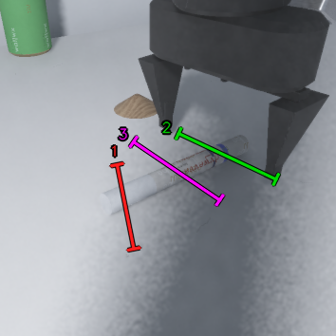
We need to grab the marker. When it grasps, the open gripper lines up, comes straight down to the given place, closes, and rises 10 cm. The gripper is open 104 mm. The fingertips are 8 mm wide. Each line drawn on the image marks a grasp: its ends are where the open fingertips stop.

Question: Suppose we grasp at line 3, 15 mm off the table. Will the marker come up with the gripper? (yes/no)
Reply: no
